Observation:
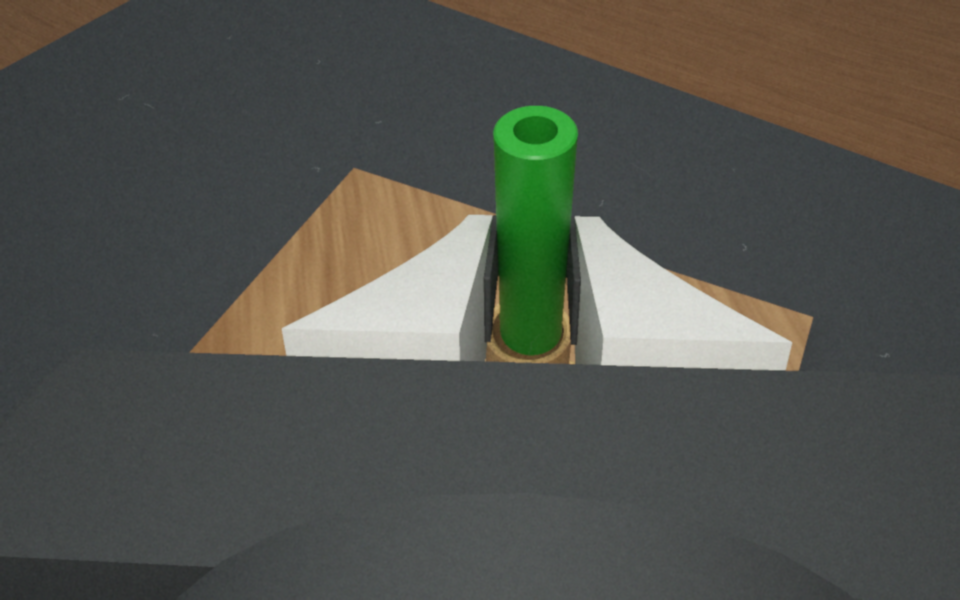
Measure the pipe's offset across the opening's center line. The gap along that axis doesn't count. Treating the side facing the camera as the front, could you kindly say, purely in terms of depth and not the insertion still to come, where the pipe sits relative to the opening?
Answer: In front of it

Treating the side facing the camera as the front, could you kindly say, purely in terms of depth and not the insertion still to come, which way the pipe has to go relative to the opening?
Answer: Toward the back

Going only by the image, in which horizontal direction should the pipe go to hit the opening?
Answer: Leftward

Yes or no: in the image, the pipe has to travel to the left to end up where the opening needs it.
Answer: Yes
